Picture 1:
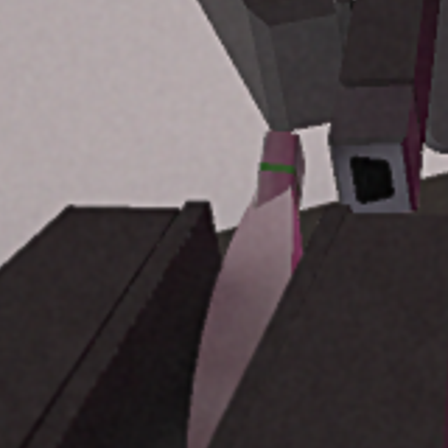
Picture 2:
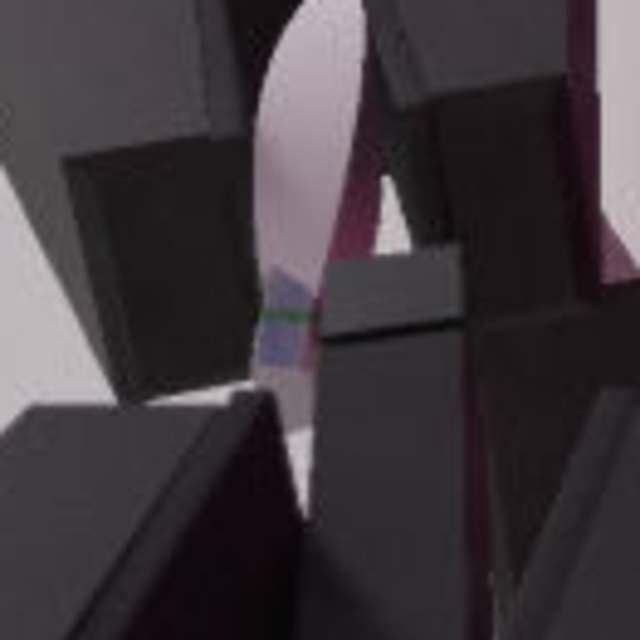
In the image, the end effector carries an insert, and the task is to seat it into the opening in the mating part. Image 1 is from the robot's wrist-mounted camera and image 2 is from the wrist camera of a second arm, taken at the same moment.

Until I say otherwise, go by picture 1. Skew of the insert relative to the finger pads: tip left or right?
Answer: Left
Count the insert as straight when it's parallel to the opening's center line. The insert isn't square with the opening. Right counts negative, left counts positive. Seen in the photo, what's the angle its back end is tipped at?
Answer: -3°
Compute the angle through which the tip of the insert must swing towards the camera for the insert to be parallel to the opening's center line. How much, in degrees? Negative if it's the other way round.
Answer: -1
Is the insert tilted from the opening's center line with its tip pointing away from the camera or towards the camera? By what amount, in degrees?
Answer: Towards, 1 deg
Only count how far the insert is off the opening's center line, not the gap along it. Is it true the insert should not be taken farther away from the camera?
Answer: No
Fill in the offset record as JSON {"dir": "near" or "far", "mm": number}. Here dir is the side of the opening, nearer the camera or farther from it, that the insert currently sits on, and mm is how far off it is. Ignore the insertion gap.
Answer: {"dir": "near", "mm": 1.6}
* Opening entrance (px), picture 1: (372, 179)
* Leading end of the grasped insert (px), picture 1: (286, 150)
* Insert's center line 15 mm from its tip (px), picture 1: (263, 308)
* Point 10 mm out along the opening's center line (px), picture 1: (358, 276)
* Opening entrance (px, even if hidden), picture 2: (406, 320)
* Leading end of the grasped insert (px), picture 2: (286, 400)
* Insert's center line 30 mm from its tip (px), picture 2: (333, 73)
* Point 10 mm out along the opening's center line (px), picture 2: (408, 209)
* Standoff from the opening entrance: 0.2 mm
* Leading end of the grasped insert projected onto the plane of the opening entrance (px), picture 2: (286, 403)
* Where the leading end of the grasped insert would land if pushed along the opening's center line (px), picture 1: (286, 148)
